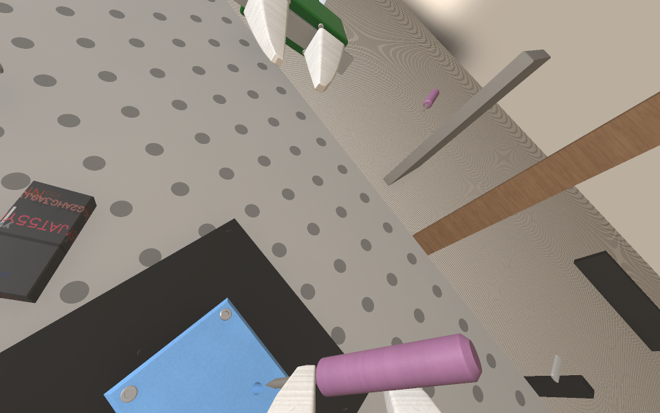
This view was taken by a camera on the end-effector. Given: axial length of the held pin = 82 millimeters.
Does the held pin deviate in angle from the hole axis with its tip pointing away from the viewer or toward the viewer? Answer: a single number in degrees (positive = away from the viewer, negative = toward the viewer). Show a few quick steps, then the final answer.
Tip at [266, 384]
50 mm back along its center line: [373, 369]
If it were straight, that would be at [319, 385]
The difference has a component of 64.3 px away from the viewer
At about 2.8 px/mm, that's 64.3 / 2.8 = 23.0 mm
Its rear end leans asin(23.0 / 50) = 27° that way, so its tip points toward the viewer
Final answer: -27

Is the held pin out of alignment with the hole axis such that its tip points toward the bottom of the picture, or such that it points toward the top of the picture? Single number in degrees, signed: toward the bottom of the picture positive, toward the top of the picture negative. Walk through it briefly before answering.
Tip at [266, 384]
50 mm back along its center line: [373, 369]
If it were straight, that would be at [319, 385]
The difference has a component of 19.1 px toward the top of the picture
At about 3.81 px/mm, that's 19.1 / 3.81 = 5.0 mm
Its rear end leans asin(5.0 / 50) = 6° that way, so its tip points toward the bottom of the picture
Final answer: +6

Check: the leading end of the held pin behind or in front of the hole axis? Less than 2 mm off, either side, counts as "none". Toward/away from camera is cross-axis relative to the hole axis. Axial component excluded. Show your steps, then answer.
Tip at [266, 384], hole at [257, 388]
Gap along the axis ≈ 1.4 mm
Pushed straight in, it lands at [265, 384]
Its miss has a component of 7.6 px away from the viewer
Scale that way ≈ 2.33 px/mm
Offset = 7.6 / 2.33 = 3.3 mm
Final answer: Behind

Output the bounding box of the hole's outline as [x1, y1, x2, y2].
[251, 382, 262, 395]

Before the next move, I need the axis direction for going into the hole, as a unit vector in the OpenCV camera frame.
[-0.44, 0.48, 0.76]

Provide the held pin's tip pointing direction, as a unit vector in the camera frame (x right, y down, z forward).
[-0.80, 0.39, 0.45]

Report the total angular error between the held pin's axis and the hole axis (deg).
28 degrees
